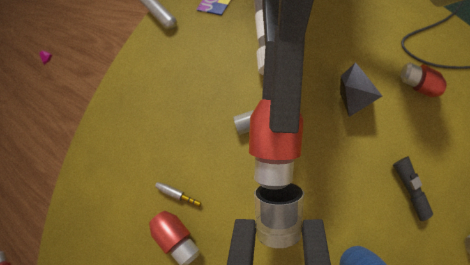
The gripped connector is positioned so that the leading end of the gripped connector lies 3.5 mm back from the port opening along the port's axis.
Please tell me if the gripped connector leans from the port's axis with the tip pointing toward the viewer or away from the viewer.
Toward

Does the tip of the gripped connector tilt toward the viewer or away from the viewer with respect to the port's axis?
Toward

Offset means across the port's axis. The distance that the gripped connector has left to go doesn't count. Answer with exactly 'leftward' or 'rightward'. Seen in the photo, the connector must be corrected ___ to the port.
rightward

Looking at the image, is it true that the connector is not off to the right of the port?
Yes

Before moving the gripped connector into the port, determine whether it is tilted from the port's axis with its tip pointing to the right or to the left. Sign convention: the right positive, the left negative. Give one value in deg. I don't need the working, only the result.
-3

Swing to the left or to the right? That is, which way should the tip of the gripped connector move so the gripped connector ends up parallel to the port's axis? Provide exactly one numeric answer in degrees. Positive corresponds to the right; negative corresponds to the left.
3
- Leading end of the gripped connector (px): (273, 184)
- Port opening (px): (279, 192)
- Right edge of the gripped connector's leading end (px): (286, 185)
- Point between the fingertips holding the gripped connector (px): (276, 124)
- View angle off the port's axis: 61°
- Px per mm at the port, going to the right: 2.3
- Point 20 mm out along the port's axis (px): (279, 148)
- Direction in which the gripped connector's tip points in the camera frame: [-0.06, 0.96, 0.26]
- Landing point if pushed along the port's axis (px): (273, 191)
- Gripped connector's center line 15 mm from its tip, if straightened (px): (272, 151)
